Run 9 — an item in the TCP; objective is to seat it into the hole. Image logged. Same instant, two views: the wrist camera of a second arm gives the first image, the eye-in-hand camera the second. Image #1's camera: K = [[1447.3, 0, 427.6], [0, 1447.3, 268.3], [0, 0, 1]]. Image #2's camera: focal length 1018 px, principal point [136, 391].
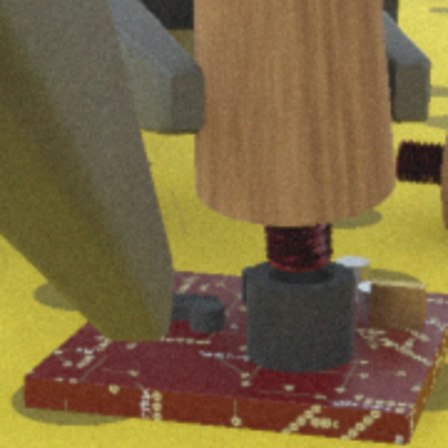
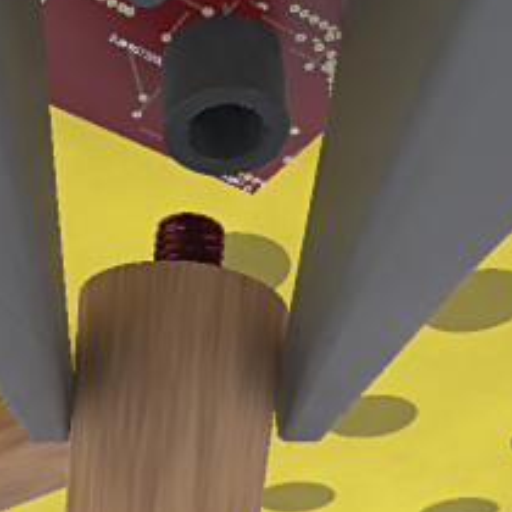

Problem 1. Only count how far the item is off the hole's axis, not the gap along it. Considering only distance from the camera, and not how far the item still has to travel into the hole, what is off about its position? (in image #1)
It is too close to the camera
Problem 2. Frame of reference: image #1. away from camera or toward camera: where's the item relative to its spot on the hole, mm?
toward camera, 12 mm
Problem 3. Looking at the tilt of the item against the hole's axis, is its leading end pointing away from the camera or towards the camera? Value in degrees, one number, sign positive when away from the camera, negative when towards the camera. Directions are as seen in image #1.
11
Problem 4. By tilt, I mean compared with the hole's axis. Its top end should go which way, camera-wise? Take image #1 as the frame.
Away from the camera.
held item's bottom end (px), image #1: [299, 257]
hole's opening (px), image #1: [300, 272]
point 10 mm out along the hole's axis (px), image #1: [301, 210]
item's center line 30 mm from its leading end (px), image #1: [290, 63]
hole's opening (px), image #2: [225, 136]
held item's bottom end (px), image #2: [191, 228]
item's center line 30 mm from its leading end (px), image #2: [170, 432]
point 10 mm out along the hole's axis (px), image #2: [229, 194]
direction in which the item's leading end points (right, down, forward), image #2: [0.11, -0.94, 0.33]
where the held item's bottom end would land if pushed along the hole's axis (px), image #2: [189, 193]
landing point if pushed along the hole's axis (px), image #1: [299, 298]
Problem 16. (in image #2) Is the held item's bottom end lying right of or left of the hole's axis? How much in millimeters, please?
left, 5 mm
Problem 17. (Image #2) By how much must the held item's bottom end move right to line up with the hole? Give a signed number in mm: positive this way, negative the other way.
5
